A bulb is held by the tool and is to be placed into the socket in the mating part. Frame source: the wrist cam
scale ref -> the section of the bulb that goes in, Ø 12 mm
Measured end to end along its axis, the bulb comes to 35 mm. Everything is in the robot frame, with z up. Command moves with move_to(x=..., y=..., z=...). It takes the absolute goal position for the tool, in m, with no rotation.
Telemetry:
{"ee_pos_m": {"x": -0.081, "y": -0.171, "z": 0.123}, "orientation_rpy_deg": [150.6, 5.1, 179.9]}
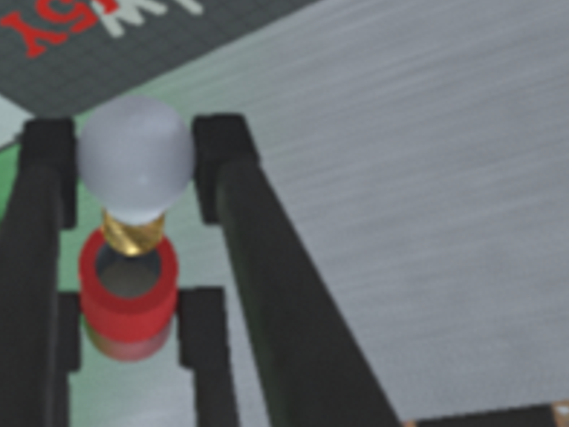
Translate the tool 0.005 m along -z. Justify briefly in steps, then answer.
Now at {"x": -0.081, "y": -0.171, "z": 0.123}
Move by {"x": 0.000, "y": 0.000, "z": -0.005}
x: -0.081 + 0.000 = -0.081
y: -0.171 + 0.000 = -0.171
z: 0.123 - 0.005 = 0.118
Answer: move_to(x=-0.081, y=-0.171, z=0.118)
